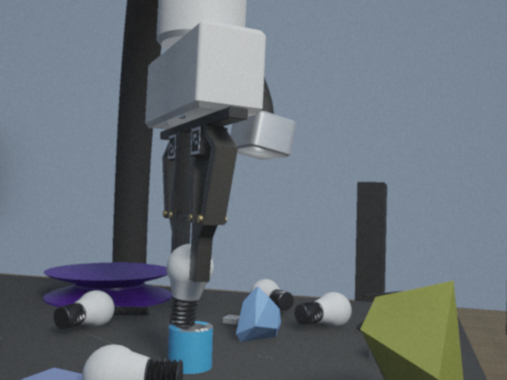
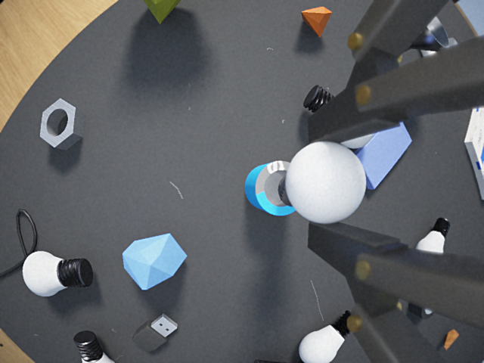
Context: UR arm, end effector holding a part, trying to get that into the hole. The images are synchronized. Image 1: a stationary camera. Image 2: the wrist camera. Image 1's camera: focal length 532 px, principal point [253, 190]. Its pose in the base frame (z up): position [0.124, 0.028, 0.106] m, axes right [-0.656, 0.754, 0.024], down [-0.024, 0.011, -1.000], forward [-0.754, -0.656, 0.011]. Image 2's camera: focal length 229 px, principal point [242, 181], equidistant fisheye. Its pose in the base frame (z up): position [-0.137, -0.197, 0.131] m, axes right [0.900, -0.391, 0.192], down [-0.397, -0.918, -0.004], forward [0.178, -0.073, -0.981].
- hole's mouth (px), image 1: [190, 326]
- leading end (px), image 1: [181, 323]
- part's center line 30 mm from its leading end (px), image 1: [188, 275]
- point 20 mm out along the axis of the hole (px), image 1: [191, 293]
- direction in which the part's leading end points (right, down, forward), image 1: [-0.15, 0.99, 0.05]
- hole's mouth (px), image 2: [281, 188]
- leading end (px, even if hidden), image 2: [293, 190]
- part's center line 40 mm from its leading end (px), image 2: [332, 181]
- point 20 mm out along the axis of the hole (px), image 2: [299, 189]
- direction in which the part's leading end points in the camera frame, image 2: [-0.10, 0.11, 0.99]
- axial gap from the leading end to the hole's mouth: 2 mm
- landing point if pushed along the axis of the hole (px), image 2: [292, 190]
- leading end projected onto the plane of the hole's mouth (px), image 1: [181, 326]

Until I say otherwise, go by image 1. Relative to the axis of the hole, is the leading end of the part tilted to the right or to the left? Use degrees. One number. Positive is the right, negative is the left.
-7

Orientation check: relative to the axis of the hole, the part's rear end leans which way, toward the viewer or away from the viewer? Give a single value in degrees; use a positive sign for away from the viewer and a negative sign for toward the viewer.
-4

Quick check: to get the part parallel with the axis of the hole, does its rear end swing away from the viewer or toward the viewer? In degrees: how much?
away, 4°

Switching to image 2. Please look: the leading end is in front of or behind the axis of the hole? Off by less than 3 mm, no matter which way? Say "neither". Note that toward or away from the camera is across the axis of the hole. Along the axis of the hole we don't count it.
behind

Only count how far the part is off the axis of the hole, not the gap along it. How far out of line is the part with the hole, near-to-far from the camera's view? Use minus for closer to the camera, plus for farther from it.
+6 mm
